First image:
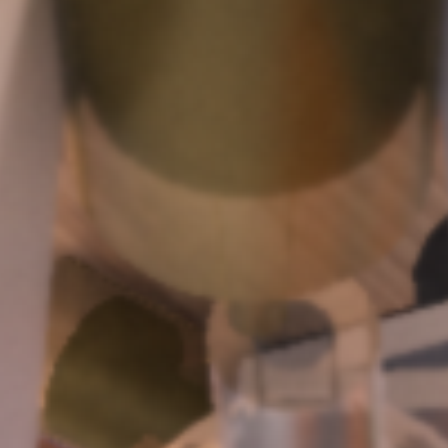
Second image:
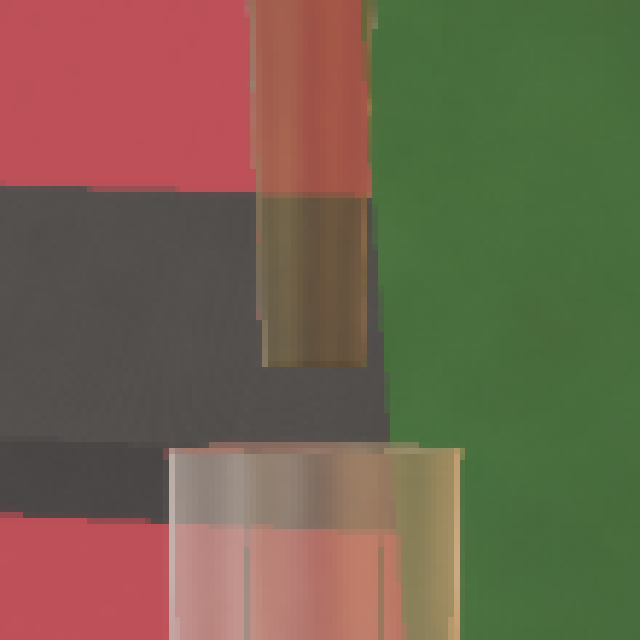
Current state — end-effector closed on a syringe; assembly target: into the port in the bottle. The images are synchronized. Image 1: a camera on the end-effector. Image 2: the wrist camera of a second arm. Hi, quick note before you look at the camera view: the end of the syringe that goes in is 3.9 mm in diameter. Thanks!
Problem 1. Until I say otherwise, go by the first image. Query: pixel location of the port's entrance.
[293, 334]
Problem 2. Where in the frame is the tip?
[255, 311]
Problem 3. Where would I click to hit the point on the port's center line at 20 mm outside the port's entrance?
[279, 110]
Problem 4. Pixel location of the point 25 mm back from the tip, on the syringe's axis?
[250, 15]
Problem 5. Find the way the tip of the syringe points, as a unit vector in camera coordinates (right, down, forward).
[0.01, 0.63, 0.78]
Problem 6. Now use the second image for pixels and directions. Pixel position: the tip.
[312, 365]
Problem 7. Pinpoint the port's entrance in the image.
[314, 449]
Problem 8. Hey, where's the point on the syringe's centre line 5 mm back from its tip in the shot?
[311, 197]
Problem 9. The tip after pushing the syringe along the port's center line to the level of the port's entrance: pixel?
[312, 447]
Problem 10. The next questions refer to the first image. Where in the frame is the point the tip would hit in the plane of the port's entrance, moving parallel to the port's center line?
[258, 337]
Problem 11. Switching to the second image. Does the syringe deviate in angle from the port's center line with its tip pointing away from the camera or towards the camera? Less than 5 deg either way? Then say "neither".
neither
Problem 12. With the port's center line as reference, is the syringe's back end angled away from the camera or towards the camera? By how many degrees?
Towards, 2 deg
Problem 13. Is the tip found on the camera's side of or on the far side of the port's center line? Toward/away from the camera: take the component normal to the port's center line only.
Far side
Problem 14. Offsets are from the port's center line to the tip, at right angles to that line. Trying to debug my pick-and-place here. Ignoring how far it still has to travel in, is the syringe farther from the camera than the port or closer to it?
Farther
